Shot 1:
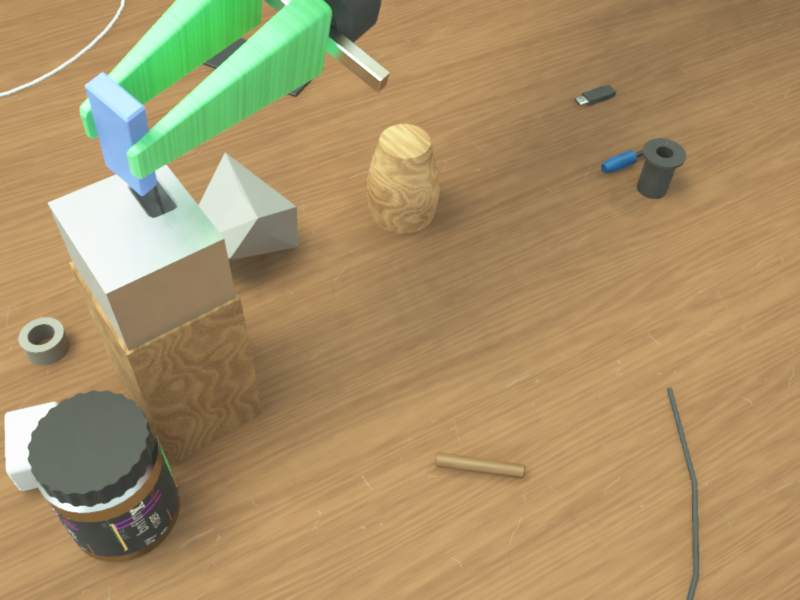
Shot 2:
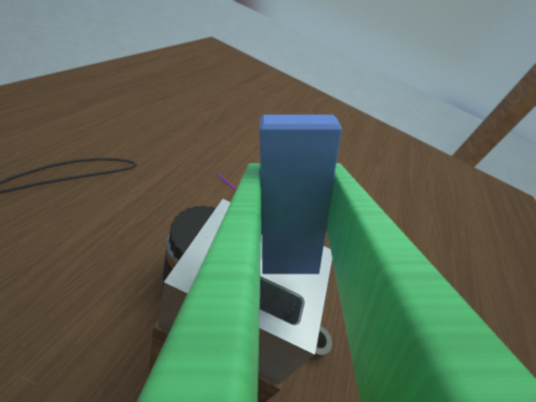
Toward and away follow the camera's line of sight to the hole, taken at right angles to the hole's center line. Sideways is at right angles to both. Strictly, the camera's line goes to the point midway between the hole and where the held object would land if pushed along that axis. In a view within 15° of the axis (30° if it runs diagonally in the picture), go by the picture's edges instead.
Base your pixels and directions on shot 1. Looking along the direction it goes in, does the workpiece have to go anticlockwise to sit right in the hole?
No
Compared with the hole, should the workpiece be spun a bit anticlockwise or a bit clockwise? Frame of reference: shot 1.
clockwise
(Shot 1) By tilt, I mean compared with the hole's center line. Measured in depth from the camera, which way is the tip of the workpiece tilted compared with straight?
Away from the camera
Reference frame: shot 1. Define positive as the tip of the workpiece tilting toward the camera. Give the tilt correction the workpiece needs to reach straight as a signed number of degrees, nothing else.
19.1
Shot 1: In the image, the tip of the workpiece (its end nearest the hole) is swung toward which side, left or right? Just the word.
left
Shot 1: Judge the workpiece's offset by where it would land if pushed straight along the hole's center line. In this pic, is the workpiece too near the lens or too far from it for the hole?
Too near
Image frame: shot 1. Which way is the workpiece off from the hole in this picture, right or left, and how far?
Left, 5.6 mm
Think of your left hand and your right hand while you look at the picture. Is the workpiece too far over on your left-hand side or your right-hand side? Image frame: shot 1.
It's too far over on the left-hand side.
